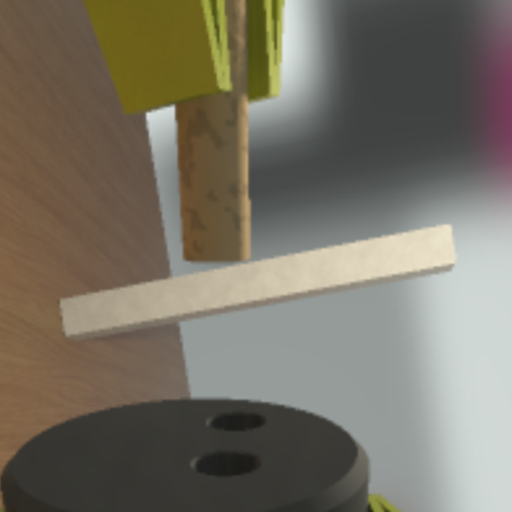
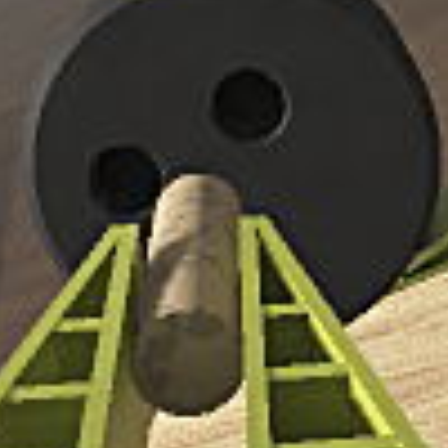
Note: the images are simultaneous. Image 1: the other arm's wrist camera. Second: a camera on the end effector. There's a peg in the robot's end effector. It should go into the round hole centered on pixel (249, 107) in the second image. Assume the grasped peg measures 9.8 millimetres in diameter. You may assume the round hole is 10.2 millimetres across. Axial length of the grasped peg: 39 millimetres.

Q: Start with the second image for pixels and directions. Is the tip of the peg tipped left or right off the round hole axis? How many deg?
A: 2° left
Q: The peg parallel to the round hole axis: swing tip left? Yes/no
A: no
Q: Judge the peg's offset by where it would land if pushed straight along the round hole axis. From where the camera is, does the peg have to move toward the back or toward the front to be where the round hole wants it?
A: front
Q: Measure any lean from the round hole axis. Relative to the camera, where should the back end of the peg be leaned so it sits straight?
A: Away from the camera
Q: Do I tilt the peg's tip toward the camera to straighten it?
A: Yes.
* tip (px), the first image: (216, 258)
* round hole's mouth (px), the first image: (226, 462)
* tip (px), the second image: (199, 214)
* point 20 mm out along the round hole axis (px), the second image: (247, 149)
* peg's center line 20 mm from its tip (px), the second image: (194, 279)
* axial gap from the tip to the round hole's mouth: 2.94 cm
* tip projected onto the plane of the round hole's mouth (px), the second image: (210, 141)
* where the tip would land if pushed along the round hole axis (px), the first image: (222, 446)
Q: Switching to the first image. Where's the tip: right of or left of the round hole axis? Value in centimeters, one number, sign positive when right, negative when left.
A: -0.05
